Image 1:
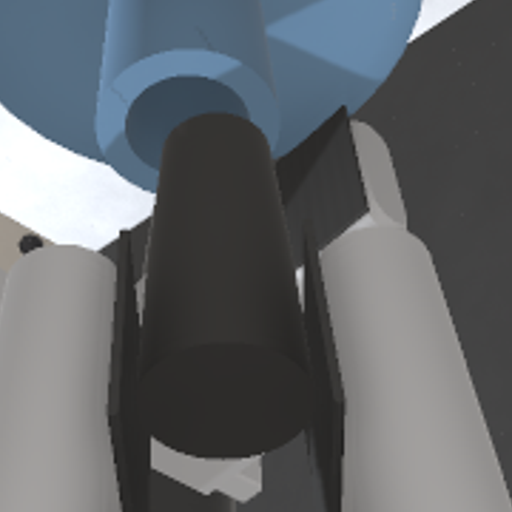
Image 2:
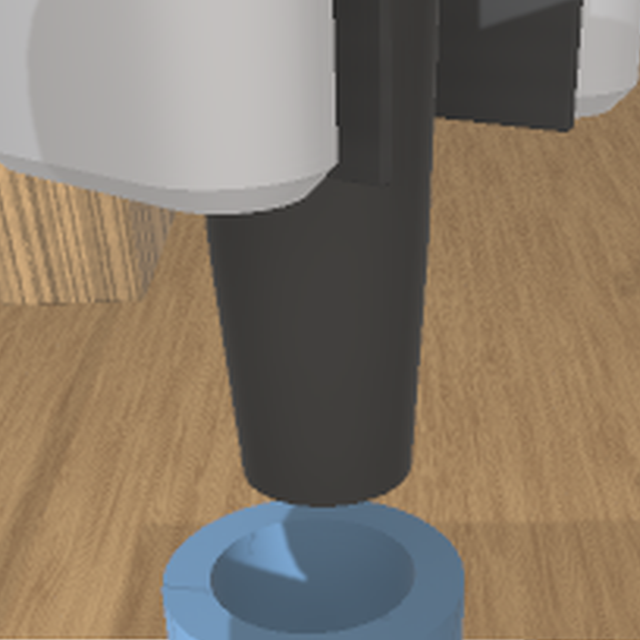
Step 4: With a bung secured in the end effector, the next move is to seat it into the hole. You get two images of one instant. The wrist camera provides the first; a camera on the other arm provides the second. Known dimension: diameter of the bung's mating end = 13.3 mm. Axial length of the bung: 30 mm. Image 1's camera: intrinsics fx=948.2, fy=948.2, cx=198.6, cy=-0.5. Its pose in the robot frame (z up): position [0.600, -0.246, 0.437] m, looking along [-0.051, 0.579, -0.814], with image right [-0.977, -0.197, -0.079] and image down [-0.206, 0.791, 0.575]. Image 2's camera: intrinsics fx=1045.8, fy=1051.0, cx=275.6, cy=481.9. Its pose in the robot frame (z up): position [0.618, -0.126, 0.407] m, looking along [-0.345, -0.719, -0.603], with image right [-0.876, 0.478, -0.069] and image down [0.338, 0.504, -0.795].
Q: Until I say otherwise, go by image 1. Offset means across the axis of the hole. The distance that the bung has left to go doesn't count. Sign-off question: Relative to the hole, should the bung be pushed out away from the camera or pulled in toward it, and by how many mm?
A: Out away from the camera, 1.2 mm
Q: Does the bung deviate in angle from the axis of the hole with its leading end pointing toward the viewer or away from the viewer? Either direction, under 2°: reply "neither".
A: neither
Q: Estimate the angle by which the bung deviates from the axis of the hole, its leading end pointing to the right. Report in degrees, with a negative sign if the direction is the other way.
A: +1
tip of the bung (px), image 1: x=216, y=156
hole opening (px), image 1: x=187, y=127
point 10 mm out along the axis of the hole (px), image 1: x=189, y=186
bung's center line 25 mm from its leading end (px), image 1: x=223, y=353
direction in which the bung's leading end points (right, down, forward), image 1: [-0.01, -0.50, 0.86]
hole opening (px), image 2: x=312, y=571
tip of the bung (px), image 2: x=326, y=462
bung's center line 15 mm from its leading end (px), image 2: x=318, y=246
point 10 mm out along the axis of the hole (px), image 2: x=305, y=440
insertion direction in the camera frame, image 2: [0.06, 0.88, 0.48]
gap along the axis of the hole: 6.8 mm
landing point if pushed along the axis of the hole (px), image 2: x=330, y=548
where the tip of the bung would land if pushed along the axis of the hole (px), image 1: x=213, y=117
